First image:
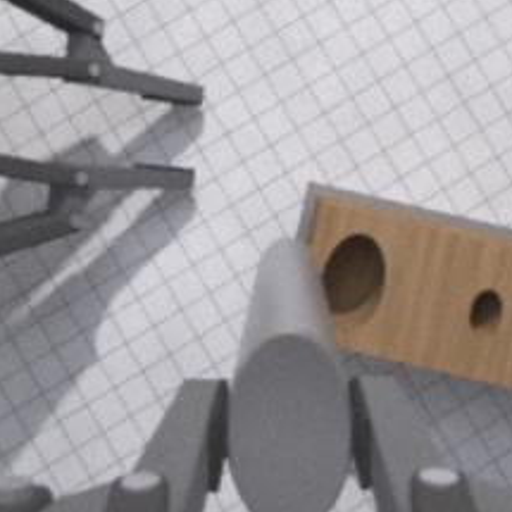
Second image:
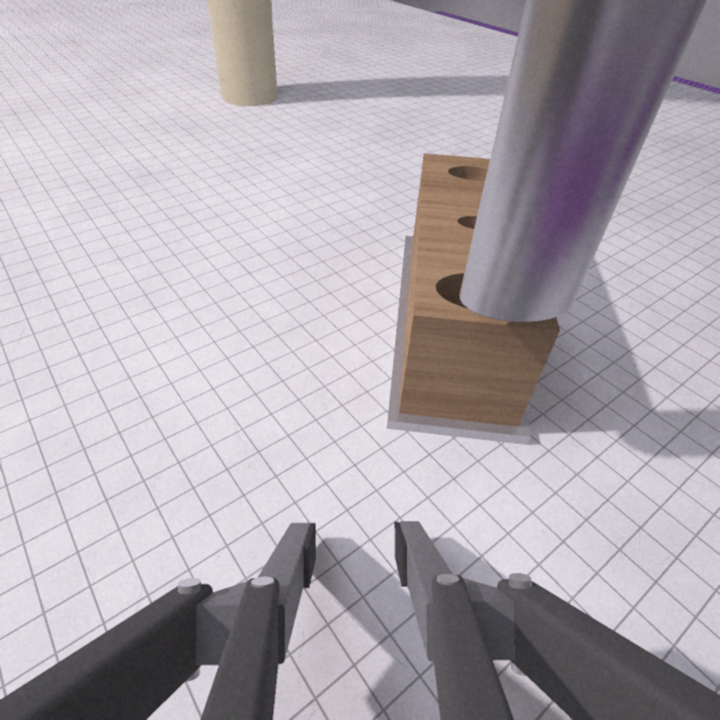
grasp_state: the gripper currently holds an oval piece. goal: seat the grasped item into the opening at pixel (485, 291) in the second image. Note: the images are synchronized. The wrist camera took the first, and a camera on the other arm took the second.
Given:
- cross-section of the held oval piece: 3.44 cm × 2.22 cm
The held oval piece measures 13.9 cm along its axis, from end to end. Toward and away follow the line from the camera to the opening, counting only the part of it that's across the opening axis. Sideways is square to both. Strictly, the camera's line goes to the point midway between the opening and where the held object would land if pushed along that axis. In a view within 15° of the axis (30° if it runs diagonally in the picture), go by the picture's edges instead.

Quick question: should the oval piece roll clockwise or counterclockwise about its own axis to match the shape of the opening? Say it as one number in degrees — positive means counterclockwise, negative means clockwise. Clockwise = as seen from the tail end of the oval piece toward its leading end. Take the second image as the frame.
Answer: -14
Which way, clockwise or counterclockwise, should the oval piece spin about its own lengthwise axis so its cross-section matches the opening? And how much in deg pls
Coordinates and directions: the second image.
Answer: Clockwise, 14°
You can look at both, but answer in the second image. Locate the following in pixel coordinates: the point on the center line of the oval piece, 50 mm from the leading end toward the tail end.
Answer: [574, 121]
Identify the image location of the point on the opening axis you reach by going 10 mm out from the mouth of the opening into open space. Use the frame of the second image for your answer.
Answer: [491, 267]
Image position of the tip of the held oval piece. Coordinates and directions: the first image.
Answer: [288, 288]
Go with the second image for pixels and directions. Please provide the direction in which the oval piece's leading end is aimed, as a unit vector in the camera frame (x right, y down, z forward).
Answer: [-0.04, 0.70, 0.71]
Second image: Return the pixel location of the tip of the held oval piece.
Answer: [516, 298]
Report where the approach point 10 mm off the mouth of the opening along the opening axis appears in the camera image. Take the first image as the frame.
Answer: [355, 287]
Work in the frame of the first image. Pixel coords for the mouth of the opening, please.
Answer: [353, 282]
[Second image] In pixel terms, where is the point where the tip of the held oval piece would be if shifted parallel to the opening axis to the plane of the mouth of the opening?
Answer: [504, 335]
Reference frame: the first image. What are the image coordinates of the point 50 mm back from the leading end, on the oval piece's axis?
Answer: [288, 320]
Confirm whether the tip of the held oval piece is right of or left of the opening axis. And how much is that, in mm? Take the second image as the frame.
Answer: Right, 10 mm
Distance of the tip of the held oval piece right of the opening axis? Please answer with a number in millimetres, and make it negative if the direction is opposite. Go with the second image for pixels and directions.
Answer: 10
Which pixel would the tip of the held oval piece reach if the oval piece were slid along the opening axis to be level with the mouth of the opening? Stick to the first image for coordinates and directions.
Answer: [288, 281]
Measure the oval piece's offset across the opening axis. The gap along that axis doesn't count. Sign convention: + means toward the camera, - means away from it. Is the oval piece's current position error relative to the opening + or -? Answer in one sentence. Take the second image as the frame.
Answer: The error is +.
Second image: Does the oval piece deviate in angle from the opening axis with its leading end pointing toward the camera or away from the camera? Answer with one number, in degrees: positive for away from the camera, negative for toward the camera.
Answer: 0
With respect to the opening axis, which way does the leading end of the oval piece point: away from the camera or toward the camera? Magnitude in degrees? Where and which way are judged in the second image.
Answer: 0°
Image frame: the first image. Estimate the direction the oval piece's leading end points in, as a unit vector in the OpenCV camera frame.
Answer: [-0.01, 0.05, 1.00]
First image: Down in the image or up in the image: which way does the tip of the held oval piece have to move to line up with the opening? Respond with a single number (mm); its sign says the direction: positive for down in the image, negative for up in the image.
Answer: 0
